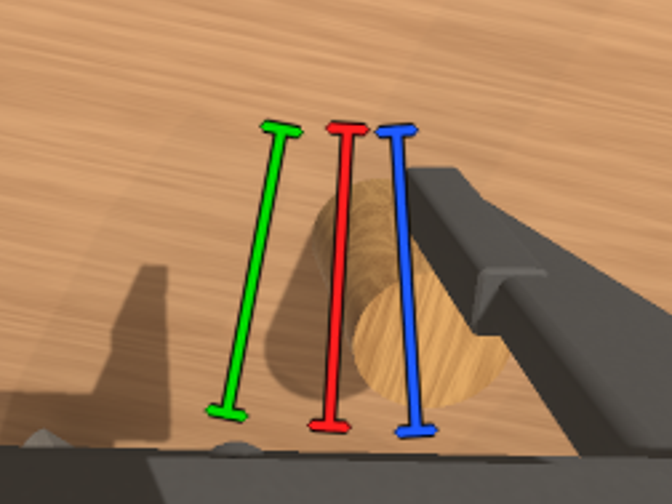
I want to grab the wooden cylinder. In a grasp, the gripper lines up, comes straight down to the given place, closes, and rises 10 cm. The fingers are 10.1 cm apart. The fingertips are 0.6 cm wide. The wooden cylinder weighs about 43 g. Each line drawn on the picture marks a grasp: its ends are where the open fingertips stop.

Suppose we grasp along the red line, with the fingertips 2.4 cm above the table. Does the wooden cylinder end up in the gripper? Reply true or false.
false
